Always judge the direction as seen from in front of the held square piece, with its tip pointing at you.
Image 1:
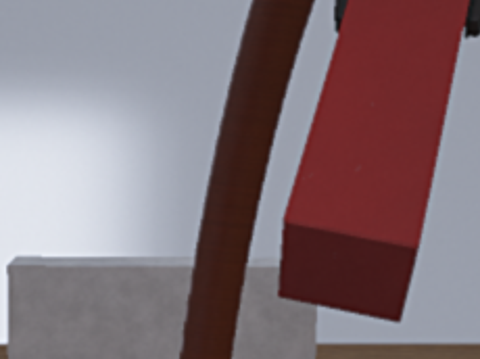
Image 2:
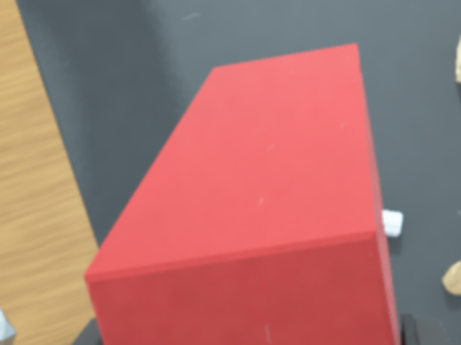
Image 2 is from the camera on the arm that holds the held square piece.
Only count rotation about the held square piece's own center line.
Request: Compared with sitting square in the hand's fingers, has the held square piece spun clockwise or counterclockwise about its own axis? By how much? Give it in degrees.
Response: 9.8° clockwise
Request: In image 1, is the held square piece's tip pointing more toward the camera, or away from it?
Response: toward
